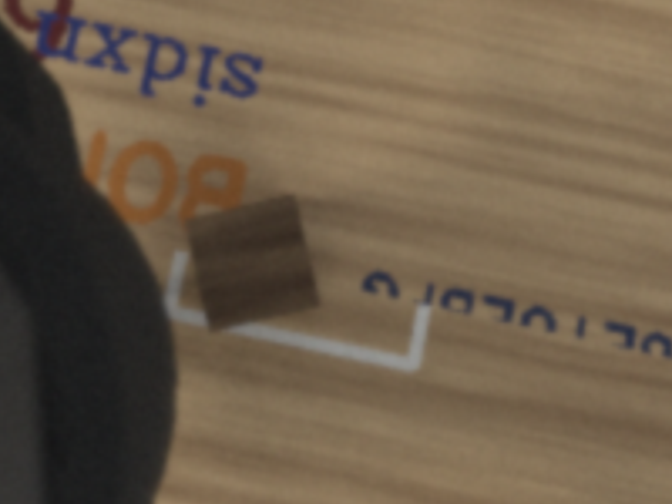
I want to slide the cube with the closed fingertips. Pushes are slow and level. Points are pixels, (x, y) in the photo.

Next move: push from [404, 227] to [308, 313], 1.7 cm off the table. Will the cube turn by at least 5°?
Yes
